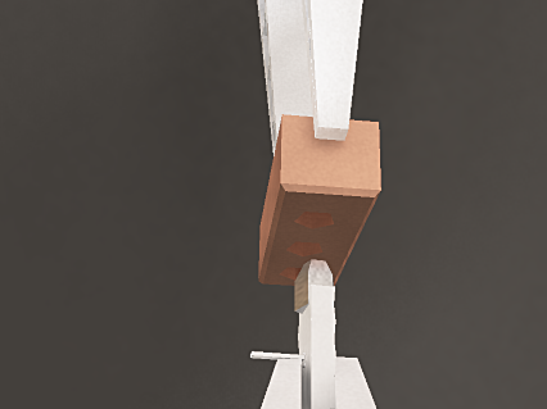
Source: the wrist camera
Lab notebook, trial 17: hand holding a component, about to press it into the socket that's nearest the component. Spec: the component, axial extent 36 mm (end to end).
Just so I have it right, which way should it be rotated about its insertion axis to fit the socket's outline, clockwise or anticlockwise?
Anticlockwise

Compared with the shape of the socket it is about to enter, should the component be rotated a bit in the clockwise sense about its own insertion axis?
No

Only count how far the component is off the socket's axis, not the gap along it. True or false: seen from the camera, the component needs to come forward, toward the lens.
False

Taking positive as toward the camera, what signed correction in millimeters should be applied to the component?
-4.1 mm

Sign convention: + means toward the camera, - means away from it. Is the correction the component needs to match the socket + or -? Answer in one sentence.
The correction is -.
